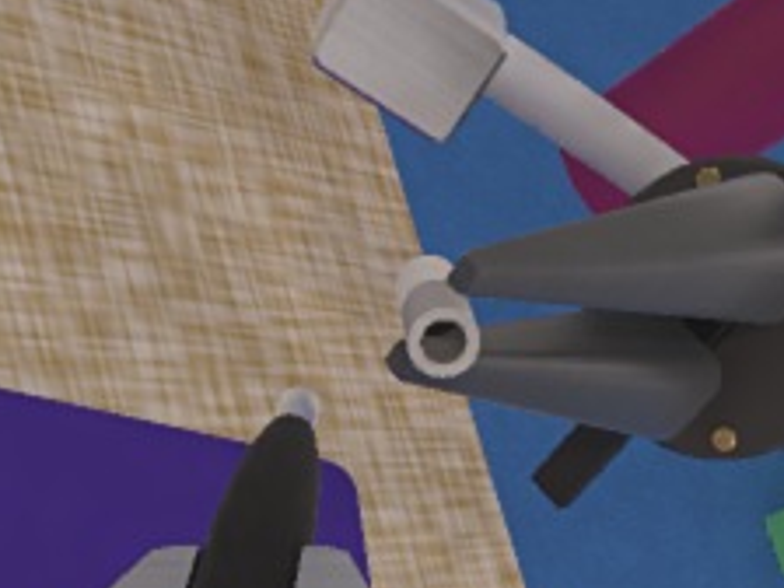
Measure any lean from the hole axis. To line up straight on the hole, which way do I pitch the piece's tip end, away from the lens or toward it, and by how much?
Toward the lens, 3°

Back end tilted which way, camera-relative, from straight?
Toward the camera.

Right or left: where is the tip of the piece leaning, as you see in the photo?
right

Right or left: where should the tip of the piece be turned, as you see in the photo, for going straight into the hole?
left

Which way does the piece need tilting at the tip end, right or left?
Left

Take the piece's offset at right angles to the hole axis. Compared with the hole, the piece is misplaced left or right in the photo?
Left

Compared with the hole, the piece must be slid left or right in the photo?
Right

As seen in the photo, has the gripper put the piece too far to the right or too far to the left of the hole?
It has put it too far to the left.

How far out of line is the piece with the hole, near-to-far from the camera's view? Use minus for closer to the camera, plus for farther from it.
+4 mm
